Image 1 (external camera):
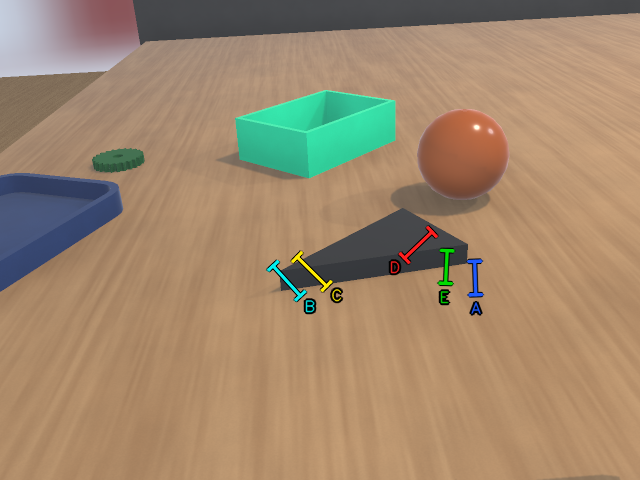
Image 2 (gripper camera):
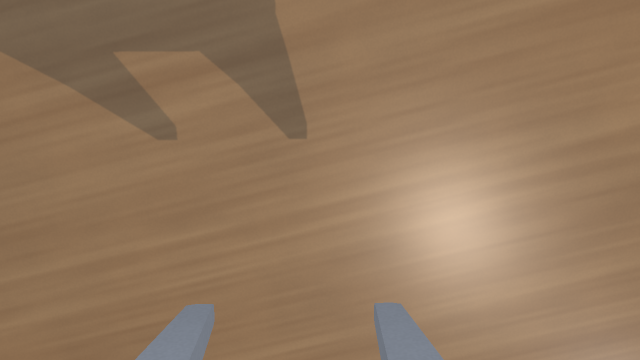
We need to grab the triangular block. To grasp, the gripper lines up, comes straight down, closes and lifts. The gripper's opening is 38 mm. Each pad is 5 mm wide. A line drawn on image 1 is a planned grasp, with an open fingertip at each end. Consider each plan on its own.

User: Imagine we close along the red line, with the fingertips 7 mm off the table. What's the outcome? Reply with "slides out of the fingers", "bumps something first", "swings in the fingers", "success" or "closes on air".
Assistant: bumps something first

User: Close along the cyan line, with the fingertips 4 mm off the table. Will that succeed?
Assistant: Yes.

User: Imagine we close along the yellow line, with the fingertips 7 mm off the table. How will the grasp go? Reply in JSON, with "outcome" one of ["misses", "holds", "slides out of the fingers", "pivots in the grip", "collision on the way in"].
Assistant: {"outcome": "holds"}
